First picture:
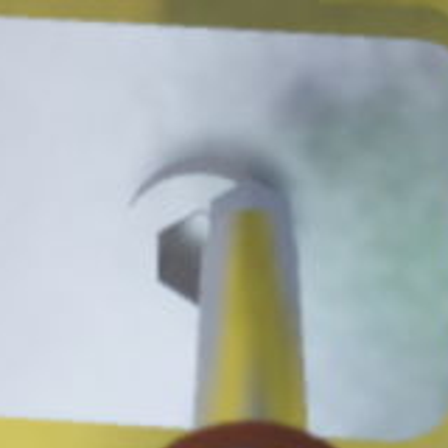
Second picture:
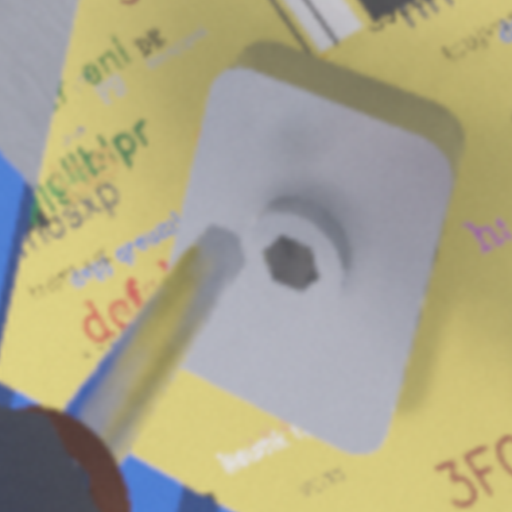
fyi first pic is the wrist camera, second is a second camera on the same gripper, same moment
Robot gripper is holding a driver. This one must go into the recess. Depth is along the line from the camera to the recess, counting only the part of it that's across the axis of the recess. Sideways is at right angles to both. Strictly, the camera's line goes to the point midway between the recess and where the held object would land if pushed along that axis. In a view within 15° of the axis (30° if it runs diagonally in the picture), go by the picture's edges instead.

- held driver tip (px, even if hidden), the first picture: (250, 221)
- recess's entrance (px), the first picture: (199, 259)
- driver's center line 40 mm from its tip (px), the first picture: (250, 382)
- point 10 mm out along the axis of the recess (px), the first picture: (188, 289)
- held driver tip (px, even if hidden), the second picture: (220, 250)
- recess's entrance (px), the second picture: (290, 264)
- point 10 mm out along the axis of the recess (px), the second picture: (274, 293)
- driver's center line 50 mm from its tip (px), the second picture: (113, 404)
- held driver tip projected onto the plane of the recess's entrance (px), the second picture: (249, 208)
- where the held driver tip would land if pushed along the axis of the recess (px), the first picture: (264, 176)
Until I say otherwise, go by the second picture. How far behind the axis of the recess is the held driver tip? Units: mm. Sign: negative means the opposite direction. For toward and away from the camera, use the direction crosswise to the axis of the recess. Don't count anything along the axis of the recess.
-3.4
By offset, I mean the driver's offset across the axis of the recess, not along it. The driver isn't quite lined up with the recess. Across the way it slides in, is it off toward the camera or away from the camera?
toward
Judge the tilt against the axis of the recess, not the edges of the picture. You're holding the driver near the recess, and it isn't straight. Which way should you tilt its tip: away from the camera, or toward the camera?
toward
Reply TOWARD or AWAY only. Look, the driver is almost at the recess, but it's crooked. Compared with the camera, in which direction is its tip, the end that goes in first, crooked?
AWAY
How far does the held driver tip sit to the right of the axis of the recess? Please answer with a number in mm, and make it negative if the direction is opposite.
-9.4
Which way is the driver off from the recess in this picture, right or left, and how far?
Left, 9.4 mm
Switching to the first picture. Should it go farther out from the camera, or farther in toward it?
Farther out from the camera, 9.5 mm.
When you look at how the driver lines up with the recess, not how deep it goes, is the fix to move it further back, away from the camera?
Yes
